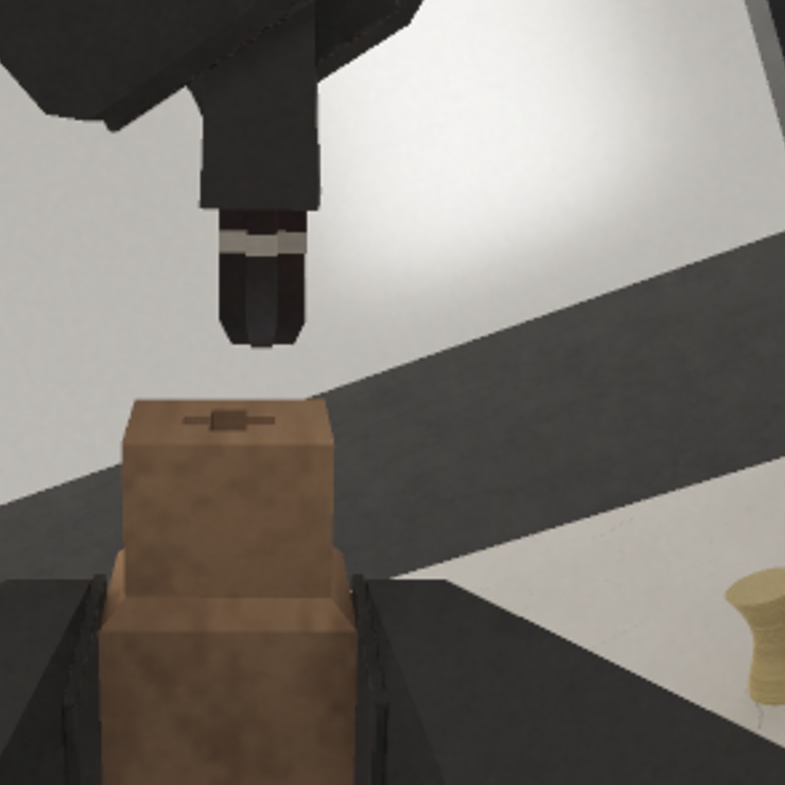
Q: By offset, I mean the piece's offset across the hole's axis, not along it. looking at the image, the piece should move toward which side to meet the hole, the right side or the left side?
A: the left side
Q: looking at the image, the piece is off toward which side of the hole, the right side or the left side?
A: the right side
